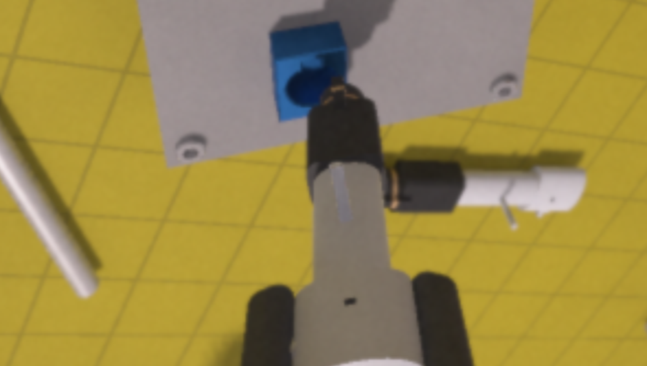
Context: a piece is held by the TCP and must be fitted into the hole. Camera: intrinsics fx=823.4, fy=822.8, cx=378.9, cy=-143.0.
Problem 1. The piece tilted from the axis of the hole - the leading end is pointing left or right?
Right
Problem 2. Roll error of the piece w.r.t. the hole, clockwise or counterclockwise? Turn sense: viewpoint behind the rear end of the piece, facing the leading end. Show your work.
Across its leading end, its midline runs from (320, 106) to (364, 98)
Matched to the hole, that would run from (320, 104) to (364, 101)
So it's rolled about 7° counterclockwise
Answer: Counterclockwise
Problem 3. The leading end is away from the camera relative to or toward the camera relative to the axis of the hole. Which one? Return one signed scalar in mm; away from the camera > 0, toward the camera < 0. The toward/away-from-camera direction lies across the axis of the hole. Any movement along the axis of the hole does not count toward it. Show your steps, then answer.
Leading end at (342, 102), hole at (312, 86)
Gap along the axis ≈ 3.7 mm
Pushed straight in, it lands at (338, 89)
Its miss has a component of 10.7 px away from the camera
Scale that way ≈ 3.41 px/mm
Offset = 10.7 / 3.41 = 3.1 mm
Answer: 3.1
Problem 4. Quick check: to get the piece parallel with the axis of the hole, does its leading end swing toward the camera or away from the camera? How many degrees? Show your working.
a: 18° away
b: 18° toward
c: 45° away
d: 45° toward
If it were straight, the piece would be seen about 48° from end-on
It's seen about 30° from end-on
Its rear end leans 48 - 30 = 18° toward the camera, so its leading end points away from the camera
Answer: b
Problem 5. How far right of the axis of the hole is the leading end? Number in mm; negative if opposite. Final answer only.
4.9
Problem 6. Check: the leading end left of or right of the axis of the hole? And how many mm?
4.9 mm right
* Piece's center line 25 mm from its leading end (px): (346, 177)
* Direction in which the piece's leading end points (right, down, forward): [-0.07, -0.23, 0.97]
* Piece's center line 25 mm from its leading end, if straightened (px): (372, 205)
